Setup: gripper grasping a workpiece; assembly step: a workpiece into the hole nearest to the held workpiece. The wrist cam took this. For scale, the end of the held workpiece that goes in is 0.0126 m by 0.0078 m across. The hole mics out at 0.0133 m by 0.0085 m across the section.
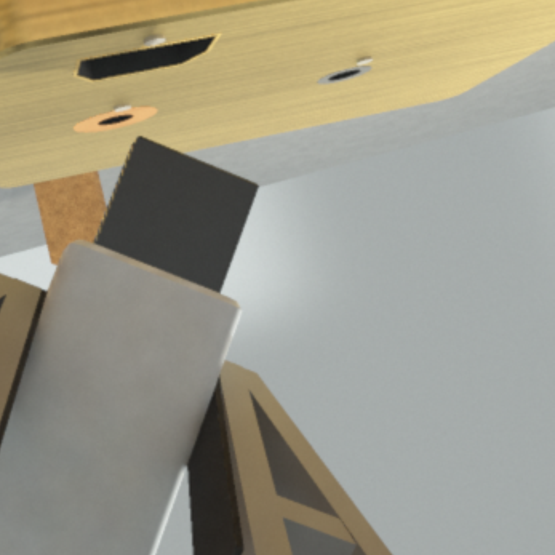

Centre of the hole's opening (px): [143, 60]
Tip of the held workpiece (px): [191, 166]
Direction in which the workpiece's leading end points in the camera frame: [0.35, -0.92, 0.18]
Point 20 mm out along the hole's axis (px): [190, 259]
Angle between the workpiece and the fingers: 66.0 deg
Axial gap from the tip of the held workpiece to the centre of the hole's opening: 11.0 mm
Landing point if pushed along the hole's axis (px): [166, 59]

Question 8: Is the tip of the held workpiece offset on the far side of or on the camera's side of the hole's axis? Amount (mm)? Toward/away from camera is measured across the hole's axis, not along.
2.0 mm to the far side

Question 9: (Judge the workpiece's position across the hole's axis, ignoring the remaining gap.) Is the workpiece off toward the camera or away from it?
away

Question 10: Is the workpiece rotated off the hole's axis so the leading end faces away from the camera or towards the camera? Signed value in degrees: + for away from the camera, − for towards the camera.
7.3

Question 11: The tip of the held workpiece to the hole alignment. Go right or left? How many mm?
2.2 mm left

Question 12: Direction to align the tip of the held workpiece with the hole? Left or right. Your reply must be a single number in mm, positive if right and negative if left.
-2.2

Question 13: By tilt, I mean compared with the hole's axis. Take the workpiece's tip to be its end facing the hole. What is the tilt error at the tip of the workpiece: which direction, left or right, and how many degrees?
Right, 33.2°
